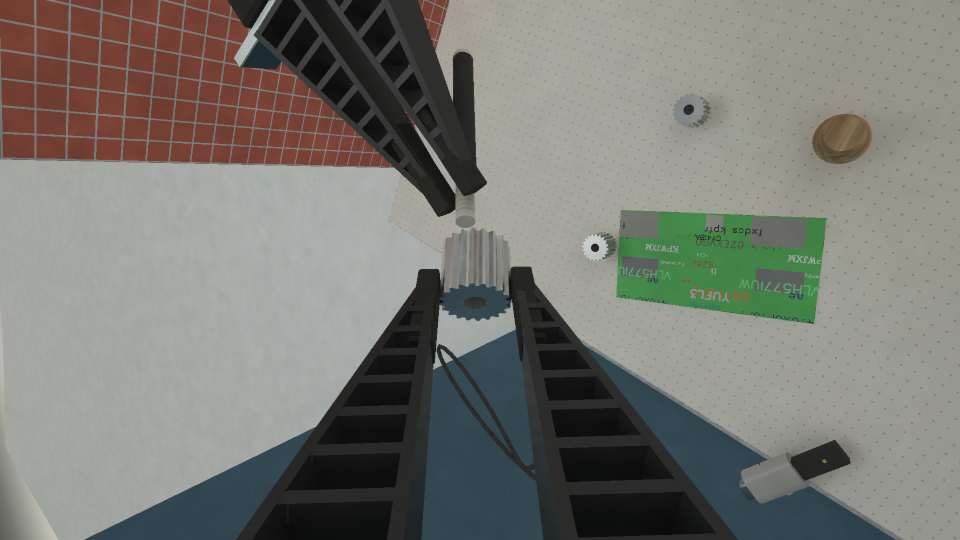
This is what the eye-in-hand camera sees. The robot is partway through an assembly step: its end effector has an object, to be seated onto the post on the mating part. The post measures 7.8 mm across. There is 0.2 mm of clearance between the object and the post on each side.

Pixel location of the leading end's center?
[476, 249]
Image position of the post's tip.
[465, 221]
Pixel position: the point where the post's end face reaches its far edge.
[465, 227]
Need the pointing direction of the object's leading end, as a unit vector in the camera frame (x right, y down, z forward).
[0.01, -0.82, 0.58]
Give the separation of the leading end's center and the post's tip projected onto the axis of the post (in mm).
13.0
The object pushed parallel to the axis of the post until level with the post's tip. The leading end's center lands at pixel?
[475, 222]
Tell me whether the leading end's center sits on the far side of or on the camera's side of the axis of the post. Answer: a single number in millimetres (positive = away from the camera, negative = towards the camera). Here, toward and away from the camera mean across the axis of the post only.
0.3
